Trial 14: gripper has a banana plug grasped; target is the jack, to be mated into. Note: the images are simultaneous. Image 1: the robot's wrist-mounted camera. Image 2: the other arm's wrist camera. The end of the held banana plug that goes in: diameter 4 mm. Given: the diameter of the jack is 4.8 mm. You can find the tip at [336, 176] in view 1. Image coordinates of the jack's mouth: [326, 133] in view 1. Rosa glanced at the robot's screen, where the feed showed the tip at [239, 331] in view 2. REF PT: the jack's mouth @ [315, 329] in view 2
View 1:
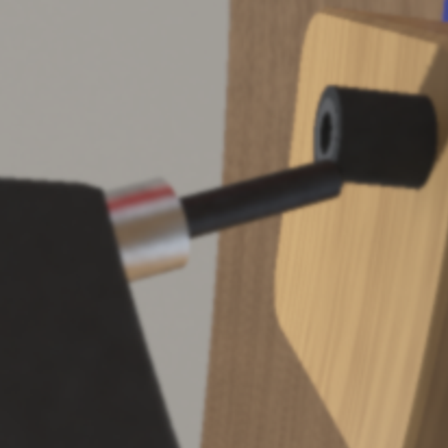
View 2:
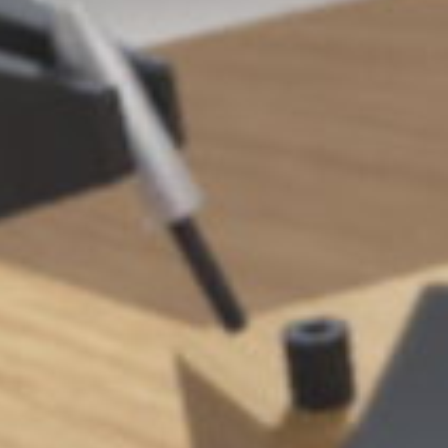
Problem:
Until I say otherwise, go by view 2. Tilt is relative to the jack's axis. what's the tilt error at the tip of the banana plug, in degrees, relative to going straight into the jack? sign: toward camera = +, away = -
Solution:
+8°
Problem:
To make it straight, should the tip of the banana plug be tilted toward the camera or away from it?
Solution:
The tip should be tilted 8° away from the camera.
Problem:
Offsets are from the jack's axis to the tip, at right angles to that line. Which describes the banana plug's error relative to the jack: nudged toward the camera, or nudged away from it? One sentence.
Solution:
It's nudged toward the camera.
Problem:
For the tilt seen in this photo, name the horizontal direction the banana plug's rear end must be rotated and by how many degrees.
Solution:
Right, 21°
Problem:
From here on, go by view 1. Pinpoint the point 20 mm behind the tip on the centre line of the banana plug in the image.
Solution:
[149, 228]
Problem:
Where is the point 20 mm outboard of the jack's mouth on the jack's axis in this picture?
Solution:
[142, 117]
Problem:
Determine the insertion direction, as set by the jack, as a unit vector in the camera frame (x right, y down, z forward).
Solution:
[1.00, 0.07, -0.06]
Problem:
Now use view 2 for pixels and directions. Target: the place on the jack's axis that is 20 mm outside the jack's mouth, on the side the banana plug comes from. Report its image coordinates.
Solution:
[297, 191]
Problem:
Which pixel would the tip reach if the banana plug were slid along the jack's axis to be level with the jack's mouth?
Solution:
[241, 342]
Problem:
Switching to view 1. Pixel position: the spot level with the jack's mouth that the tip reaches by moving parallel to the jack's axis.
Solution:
[352, 178]
